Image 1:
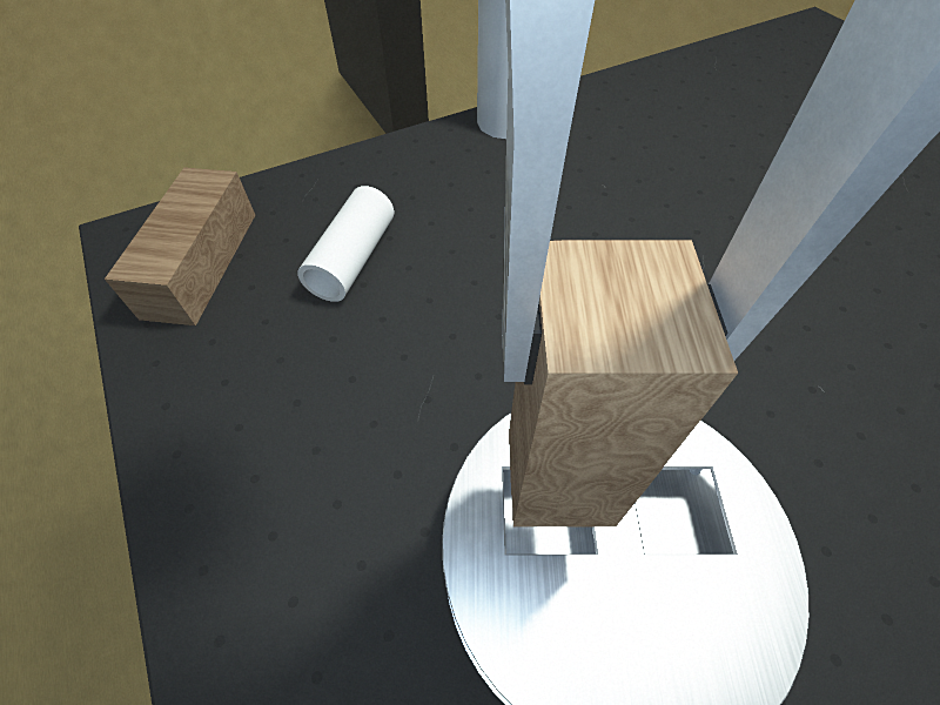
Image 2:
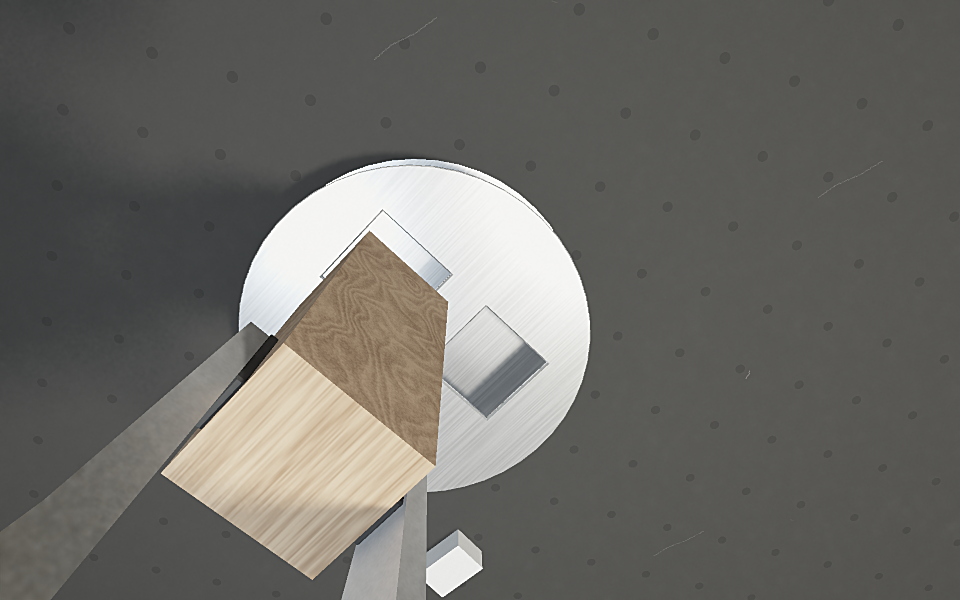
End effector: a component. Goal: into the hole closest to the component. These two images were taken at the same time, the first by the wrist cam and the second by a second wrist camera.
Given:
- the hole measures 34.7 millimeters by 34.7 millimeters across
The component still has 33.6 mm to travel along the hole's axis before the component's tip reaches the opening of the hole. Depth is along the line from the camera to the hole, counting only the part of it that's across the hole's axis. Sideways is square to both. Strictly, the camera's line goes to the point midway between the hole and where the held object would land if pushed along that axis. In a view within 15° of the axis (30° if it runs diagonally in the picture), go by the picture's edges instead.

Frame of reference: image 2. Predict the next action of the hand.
It's lined up and straight, so push it straight in.
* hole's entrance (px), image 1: x=547, y=508
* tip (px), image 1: x=559, y=477
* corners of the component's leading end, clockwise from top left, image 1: x=508, y=432, x=601, y=432, x=616, y=527, x=512, y=527
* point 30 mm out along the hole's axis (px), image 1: x=558, y=481
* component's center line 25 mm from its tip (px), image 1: x=570, y=447
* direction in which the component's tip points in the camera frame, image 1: [0.00, 0.57, 0.82]
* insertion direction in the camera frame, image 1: [0.00, 0.57, 0.82]
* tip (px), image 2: x=374, y=303
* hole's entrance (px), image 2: x=386, y=275
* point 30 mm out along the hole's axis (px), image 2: x=375, y=299
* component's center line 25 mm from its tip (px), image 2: x=362, y=330
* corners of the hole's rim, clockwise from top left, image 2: x=382, y=211, x=451, y=274, x=390, y=335, x=321, y=276
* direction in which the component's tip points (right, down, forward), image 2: [-0.03, -0.31, 0.95]
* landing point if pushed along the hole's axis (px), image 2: x=386, y=275
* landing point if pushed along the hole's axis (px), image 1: x=547, y=508
